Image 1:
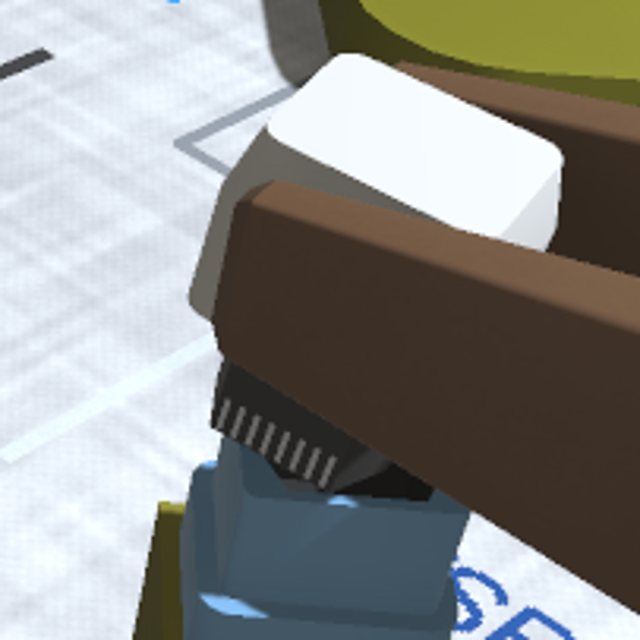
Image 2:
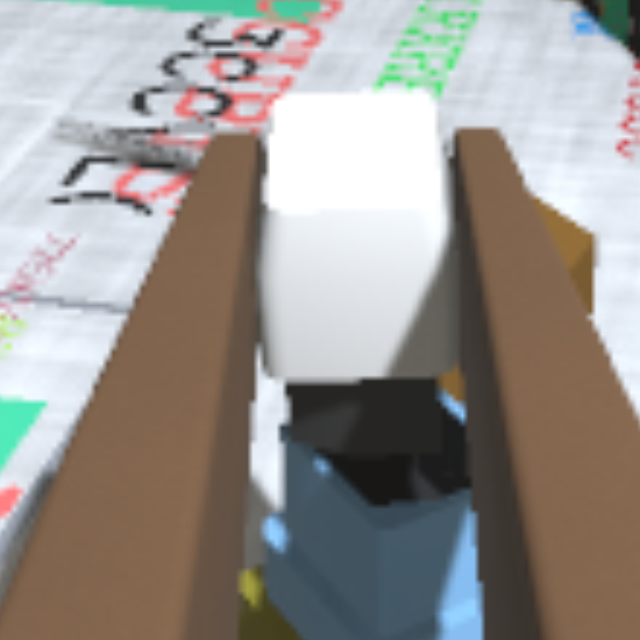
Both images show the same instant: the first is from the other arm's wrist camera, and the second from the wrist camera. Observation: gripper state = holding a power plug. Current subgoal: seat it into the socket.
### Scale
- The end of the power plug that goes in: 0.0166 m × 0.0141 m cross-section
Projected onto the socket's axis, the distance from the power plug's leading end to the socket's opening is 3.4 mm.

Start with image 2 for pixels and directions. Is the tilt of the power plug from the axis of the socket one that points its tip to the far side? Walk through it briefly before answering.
If it were straight, the power plug would be seen about 55° from end-on
It's seen about 49° from end-on
Its upper end leans 55 - 49 = 6° to the near side, so its tip points to the far side
Answer: Yes
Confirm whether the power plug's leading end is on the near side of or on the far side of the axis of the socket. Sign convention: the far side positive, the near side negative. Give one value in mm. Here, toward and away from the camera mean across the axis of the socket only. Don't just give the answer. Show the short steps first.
Image 2: tip at (364, 398), socket at (403, 447)
Image 1: tip at (305, 417), socket at (349, 440)
Let g be the gap along the axis, d the offset away from image 2's camera, and s the offset to the right in image 2
s ≈ -3.7 mm
In image 2 it looks 4.6 mm out along the axis: 0.8 g + 0.59 d + 0.01 s = 4.6
In image 1 it looks -4.1 mm across the axis (right is positive): -0.96 d + 0.28 s = -4.1
Solving: g = 3.4 mm, d = 3.2 mm
Answer: +3.2
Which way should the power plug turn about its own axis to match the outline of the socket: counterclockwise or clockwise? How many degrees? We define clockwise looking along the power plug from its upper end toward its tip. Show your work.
Across its tip, its midline runs from (291, 401) to (437, 396)
Matched to the socket, that would run from (300, 426) to (425, 372)
So it's rolled about 31° clockwise
Answer: Counterclockwise, 31 degrees
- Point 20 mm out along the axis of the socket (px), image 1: (404, 251)
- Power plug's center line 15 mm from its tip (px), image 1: (358, 284)
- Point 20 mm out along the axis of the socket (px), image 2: (403, 267)
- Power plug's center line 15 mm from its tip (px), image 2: (358, 274)
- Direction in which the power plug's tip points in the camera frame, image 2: [0.01, 0.84, 0.54]
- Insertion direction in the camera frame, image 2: [-0.01, 0.89, 0.45]
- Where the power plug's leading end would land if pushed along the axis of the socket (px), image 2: (364, 427)
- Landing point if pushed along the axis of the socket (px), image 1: (297, 447)
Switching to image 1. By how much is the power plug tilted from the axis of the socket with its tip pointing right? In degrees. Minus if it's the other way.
-5
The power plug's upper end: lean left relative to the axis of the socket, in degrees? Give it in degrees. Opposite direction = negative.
-5
